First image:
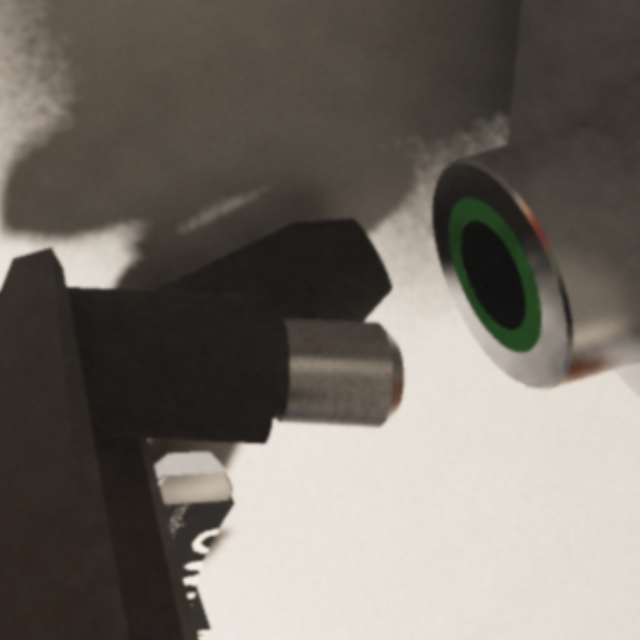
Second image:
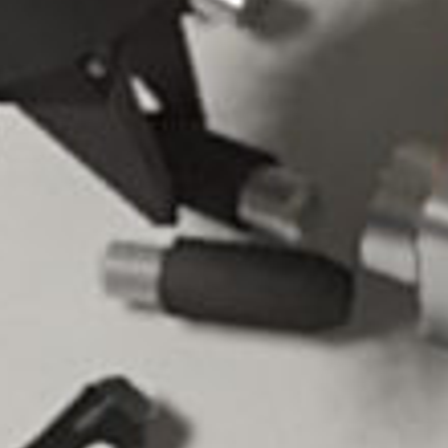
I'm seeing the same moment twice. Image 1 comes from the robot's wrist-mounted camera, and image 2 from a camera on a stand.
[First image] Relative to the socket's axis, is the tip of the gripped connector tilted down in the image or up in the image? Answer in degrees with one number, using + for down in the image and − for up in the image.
+19

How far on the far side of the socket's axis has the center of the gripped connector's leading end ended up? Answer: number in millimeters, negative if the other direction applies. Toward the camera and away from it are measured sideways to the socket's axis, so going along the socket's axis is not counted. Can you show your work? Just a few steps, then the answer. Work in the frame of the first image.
The first image: tip at [392, 375], socket at [491, 274]
The second image: tip at [309, 215], socket at [387, 203]
Let g be the gap along the axis, d the offset away from the first image's camera, and s the offset downward in the first image
s ≈ 7.1 mm
In the first image it looks 13.2 mm out along the axis: 0.91 g + 0.41 d - 0.01 s = 13.2
In the second image it looks 6.7 mm across the axis (down is positive): 0.99 d + 0.15 s = 6.7
Solving: g = 12.0 mm, d = 5.7 mm
Answer: +5.7

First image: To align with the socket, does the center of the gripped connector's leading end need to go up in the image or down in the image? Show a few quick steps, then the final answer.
Tip at [392, 375], socket at [491, 274]
Gap along the axis ≈ 12.0 mm
Pushed straight in, it lands at [496, 343]
Its miss has a component of 67.7 px down in the image
Scale that way ≈ 9.57 px/mm
Offset = 67.7 / 9.57 = 7.1 mm
Answer: Up

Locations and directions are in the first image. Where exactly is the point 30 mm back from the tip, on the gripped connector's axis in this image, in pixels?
[119, 361]

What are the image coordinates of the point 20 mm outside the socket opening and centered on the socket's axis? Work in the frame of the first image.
[311, 329]

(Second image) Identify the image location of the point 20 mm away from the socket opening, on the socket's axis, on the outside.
[290, 171]

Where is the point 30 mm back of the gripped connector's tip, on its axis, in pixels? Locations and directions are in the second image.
[191, 166]

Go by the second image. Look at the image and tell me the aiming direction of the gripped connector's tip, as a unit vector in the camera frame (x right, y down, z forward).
[0.76, 0.32, -0.56]

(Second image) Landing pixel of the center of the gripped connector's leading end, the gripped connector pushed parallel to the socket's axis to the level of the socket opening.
[368, 235]
